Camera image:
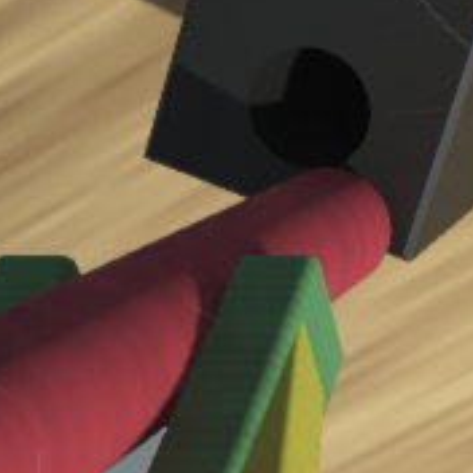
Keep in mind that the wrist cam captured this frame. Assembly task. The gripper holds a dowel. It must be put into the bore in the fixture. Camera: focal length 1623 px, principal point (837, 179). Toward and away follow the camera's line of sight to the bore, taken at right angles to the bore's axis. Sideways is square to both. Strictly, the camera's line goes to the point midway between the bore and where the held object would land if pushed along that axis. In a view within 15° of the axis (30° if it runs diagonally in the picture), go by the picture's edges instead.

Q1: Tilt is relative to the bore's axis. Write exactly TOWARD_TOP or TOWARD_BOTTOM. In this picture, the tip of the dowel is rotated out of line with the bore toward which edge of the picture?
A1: TOWARD_BOTTOM
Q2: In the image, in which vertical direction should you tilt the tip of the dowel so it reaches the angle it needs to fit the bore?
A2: Up
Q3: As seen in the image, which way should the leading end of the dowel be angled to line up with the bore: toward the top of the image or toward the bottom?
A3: top
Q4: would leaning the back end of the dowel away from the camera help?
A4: yes
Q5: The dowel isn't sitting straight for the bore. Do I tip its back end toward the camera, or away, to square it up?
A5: Away
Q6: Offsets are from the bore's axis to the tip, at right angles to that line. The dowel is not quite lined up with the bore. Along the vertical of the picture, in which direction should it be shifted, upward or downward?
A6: Upward
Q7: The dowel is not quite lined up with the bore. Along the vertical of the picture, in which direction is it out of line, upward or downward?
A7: Downward
